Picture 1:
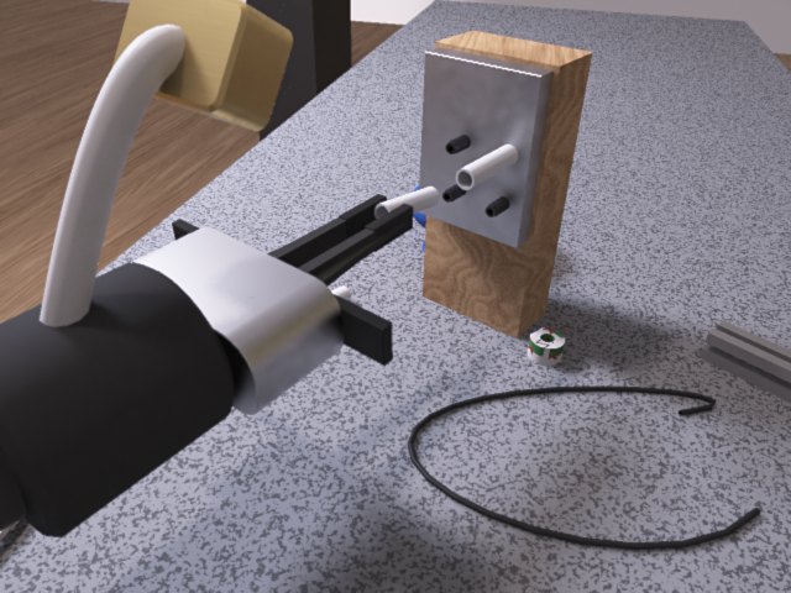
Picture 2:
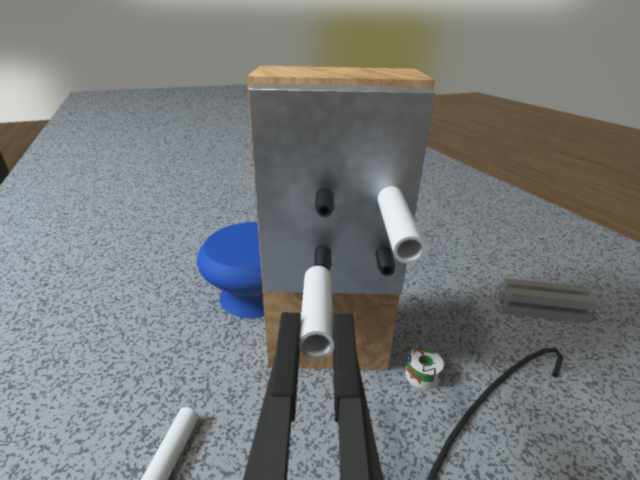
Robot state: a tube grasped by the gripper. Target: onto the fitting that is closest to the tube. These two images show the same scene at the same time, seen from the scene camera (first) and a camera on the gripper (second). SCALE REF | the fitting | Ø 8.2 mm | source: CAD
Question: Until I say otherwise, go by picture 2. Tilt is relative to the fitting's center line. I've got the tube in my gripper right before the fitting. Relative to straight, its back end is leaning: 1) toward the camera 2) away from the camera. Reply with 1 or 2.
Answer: 1
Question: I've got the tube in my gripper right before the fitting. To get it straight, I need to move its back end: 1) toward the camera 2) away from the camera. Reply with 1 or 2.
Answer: 2
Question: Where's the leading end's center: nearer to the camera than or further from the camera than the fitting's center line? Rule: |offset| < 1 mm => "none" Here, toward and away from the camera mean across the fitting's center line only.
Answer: Nearer
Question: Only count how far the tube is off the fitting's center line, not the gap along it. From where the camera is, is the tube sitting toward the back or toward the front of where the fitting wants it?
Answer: front
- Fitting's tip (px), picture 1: (446, 197)
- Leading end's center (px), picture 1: (431, 196)
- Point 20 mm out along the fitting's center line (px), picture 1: (426, 208)
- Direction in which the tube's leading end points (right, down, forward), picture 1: [0.62, -0.32, 0.72]
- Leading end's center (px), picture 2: (317, 277)
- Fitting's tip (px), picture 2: (322, 269)
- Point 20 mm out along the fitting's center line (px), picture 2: (322, 297)
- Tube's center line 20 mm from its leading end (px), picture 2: (317, 303)
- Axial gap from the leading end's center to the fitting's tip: 12 mm
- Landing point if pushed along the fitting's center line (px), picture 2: (318, 261)
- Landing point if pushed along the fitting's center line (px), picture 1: (444, 189)
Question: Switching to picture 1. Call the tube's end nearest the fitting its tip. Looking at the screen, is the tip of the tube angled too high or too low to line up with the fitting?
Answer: Too low
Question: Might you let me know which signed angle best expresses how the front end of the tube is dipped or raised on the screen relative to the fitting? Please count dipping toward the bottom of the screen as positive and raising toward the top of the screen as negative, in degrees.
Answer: +5.5°
